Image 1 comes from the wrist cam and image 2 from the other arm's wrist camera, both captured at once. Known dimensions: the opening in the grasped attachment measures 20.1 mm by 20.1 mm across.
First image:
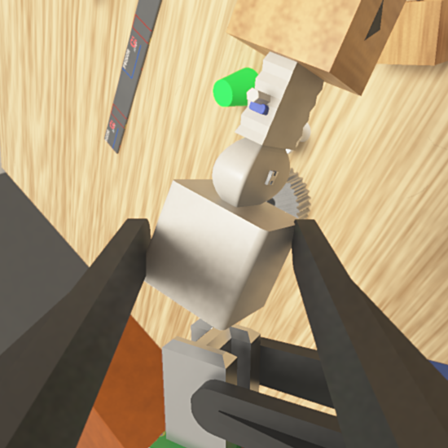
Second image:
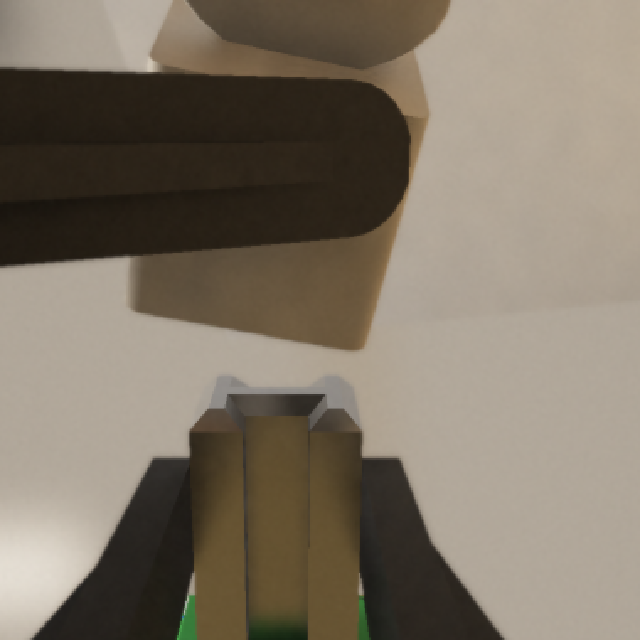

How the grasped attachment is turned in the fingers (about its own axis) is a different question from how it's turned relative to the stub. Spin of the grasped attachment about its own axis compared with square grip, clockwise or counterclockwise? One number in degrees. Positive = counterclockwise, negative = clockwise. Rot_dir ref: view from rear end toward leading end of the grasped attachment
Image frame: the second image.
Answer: -28
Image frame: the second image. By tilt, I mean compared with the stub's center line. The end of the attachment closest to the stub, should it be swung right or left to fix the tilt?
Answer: It should be swung right.
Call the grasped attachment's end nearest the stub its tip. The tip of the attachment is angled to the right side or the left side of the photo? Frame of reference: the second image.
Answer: It is angled to the left side.
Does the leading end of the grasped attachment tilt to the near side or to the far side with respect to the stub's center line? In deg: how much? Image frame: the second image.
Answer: 19° to the far side
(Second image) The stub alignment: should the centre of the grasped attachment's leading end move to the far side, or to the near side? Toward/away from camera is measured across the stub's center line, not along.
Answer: Near side
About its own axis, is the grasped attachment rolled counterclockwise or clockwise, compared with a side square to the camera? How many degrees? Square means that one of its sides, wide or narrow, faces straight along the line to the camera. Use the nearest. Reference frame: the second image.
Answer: 2° counterclockwise
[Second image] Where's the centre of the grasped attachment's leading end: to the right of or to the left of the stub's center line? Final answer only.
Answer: Left
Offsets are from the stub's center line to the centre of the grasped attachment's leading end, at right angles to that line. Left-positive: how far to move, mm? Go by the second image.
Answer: -2.7 mm
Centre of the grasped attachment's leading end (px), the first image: (203, 291)
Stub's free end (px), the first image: (212, 333)
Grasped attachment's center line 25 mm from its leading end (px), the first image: (242, 199)
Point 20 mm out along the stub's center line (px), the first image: (211, 261)
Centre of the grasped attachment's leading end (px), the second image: (252, 276)
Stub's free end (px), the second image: (277, 390)
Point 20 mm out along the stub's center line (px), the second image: (275, 210)
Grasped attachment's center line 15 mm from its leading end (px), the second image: (276, 144)
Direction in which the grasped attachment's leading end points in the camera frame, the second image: [-0.19, 0.76, 0.62]
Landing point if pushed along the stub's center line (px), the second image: (253, 389)
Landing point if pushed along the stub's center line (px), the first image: (204, 337)
